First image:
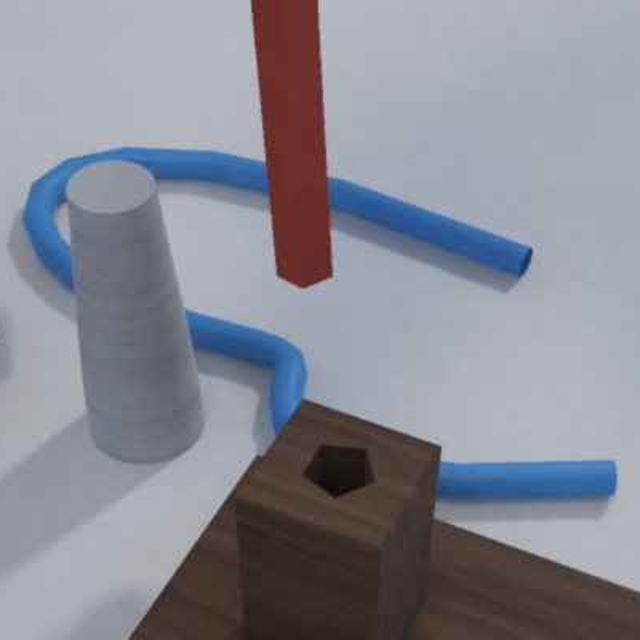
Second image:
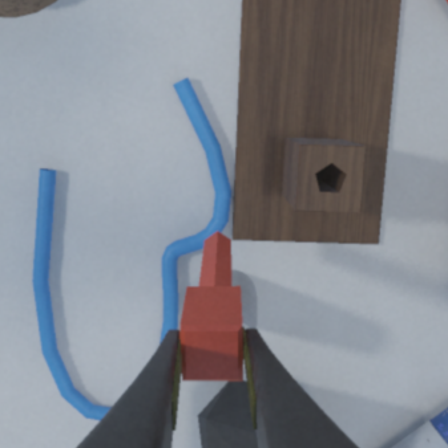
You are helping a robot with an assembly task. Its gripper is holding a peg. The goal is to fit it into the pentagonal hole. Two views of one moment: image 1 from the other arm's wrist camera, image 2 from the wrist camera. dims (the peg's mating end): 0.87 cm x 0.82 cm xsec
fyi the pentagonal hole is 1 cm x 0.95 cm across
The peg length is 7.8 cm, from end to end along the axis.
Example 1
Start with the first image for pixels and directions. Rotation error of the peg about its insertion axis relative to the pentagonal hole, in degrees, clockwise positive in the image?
-3
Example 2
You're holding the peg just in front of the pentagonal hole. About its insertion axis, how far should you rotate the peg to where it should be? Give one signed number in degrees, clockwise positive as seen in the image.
+3°
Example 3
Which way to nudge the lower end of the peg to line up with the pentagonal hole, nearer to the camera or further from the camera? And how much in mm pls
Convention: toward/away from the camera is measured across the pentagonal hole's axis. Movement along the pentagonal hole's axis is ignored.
nearer, 41 mm
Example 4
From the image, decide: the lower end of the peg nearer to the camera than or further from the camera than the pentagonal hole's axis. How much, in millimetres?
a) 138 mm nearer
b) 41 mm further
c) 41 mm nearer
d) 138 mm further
b
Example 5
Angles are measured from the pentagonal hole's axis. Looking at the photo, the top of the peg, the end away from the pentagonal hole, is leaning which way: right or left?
left
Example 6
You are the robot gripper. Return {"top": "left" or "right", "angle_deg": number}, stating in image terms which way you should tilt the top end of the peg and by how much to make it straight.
{"top": "right", "angle_deg": 3}
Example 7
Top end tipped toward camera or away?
away
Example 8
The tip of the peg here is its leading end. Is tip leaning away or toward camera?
toward
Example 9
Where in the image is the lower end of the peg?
(305, 271)
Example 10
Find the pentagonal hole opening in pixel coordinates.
(340, 469)
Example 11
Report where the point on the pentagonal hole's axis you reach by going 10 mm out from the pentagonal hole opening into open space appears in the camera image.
(341, 416)
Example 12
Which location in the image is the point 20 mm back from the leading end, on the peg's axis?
(296, 152)
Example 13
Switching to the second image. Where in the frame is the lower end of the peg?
(218, 244)
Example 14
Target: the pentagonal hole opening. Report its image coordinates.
(330, 179)
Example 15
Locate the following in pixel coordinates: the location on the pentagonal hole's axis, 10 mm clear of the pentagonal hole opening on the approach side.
(336, 183)
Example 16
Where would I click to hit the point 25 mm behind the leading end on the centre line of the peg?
(216, 269)
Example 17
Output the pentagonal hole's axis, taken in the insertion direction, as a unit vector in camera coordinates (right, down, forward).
[0.03, -0.21, 0.98]
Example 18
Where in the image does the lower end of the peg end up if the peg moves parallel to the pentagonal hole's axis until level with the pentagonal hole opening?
(217, 243)
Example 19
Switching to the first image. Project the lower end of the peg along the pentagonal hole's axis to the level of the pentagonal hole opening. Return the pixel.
(305, 273)
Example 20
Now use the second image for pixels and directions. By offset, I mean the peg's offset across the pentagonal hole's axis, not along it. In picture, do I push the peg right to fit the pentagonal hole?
Yes
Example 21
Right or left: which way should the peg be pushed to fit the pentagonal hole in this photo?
It should be pushed to the right.
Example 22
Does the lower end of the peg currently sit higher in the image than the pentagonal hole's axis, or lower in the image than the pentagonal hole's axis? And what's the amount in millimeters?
lower, 21 mm
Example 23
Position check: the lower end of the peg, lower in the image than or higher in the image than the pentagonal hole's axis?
lower
